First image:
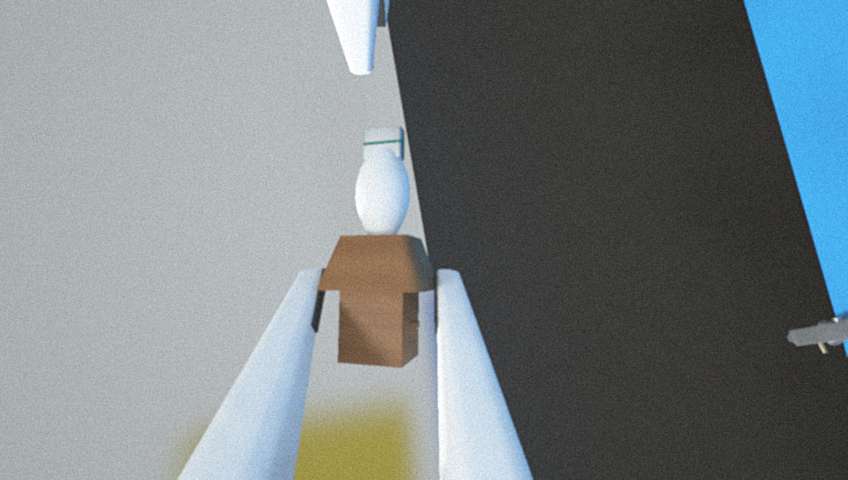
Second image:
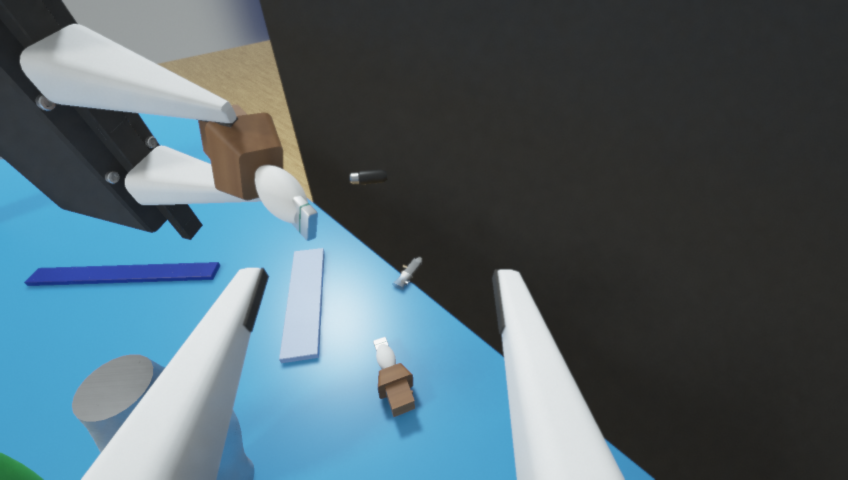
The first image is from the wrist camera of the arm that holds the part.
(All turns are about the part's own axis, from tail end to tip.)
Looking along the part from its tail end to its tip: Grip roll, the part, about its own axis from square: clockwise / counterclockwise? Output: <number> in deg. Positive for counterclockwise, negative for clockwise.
15.9
